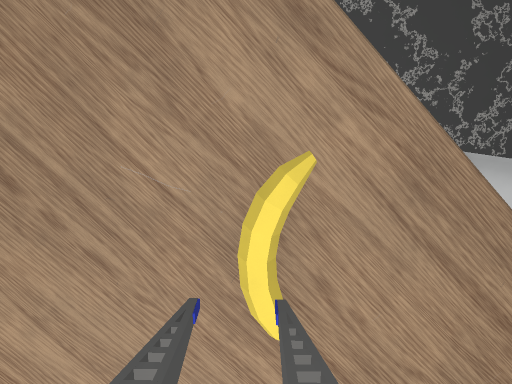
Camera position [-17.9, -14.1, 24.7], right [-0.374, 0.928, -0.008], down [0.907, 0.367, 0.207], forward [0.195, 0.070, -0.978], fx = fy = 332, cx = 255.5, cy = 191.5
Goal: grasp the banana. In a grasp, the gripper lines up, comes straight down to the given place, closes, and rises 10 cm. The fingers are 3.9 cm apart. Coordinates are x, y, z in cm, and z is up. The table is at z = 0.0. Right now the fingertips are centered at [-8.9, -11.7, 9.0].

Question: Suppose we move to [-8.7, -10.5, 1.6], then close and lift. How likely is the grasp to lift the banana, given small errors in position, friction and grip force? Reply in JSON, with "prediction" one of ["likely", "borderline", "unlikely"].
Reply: {"prediction": "borderline"}

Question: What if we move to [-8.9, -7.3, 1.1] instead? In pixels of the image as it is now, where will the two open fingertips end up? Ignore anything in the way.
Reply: [272, 267] and [323, 268]

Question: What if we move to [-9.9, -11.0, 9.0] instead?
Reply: [218, 291] and [294, 292]

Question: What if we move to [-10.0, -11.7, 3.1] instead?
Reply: [220, 243] and [276, 244]

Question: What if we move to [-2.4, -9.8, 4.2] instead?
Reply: [205, 352] and [260, 353]
